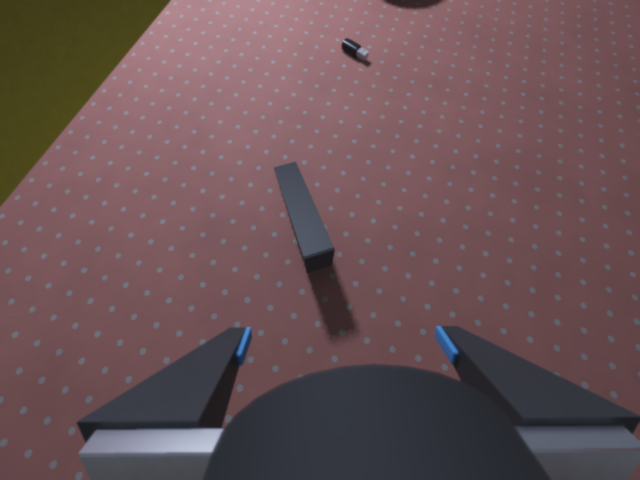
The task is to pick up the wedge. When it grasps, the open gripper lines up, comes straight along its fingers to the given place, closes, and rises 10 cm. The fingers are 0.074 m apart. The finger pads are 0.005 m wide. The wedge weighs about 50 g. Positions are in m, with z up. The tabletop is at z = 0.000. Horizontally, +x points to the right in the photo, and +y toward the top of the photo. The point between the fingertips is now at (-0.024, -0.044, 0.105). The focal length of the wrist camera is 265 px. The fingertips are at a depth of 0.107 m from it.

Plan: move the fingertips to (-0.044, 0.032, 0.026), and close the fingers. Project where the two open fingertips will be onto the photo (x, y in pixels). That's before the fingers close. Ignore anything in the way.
(258, 230) and (353, 229)

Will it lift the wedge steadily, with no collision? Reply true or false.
true
